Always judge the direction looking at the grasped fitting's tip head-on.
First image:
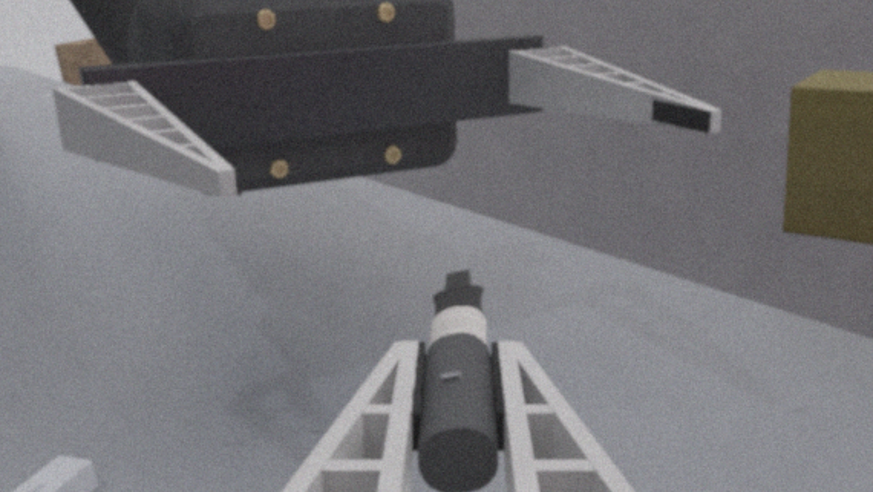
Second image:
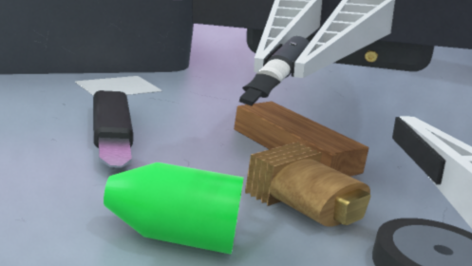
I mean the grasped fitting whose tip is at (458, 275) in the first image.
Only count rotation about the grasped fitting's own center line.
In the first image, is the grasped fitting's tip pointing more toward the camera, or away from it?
Away
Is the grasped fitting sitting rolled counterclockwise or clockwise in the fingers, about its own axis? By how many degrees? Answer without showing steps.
Clockwise, 11 degrees
